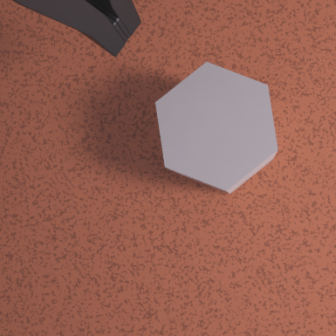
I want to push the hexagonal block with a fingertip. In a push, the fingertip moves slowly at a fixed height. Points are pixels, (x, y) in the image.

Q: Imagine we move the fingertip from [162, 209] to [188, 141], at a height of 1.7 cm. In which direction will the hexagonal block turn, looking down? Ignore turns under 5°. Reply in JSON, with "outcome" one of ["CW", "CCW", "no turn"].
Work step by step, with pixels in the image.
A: In the image, it goes mostly up.
The center of mass is at [219, 133].
The push's line passes left of the center of mass.
Pushing up, left of the center of mass, turns it clockwise.
Answer: {"outcome": "CW"}
